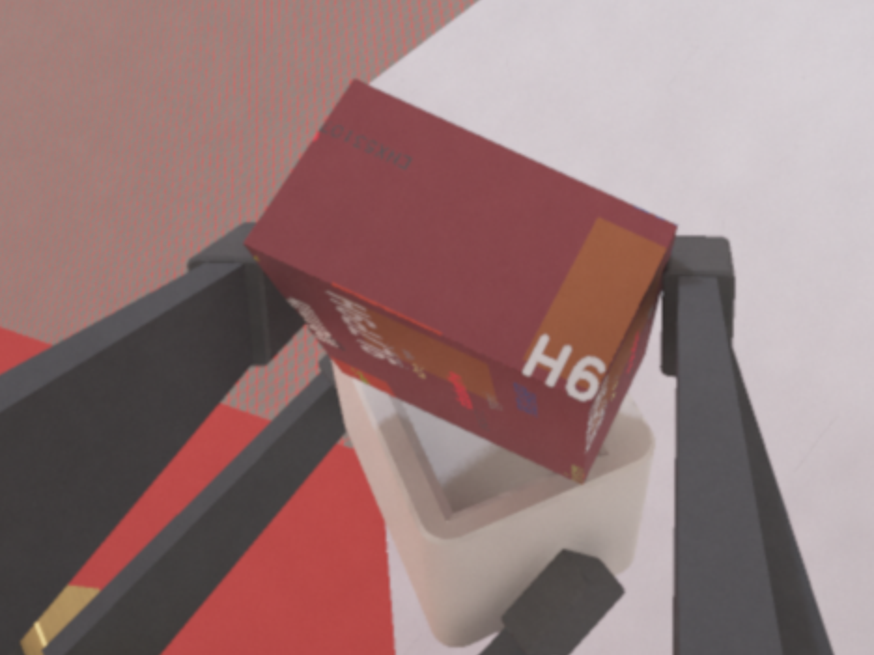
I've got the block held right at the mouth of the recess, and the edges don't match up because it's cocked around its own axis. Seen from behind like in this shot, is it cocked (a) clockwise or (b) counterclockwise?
b
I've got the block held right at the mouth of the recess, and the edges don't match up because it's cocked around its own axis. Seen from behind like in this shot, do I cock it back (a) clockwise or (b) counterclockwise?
a
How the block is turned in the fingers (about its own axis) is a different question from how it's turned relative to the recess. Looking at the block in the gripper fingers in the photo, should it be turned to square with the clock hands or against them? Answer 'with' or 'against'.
against
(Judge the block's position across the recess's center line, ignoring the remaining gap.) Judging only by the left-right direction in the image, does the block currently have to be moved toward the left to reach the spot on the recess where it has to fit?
Yes
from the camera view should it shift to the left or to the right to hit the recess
to the left
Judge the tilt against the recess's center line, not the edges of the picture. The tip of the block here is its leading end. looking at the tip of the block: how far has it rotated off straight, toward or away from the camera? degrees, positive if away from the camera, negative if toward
+20°
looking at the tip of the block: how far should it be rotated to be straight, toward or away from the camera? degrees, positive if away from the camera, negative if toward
-20°
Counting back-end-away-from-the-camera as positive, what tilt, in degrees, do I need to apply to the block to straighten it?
20 degrees
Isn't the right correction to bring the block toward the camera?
No
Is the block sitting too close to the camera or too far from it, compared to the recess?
Too close
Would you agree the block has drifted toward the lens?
Yes
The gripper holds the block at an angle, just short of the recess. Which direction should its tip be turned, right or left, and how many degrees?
Left, 4 degrees
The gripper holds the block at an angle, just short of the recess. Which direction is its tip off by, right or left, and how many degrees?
Right, 4 degrees
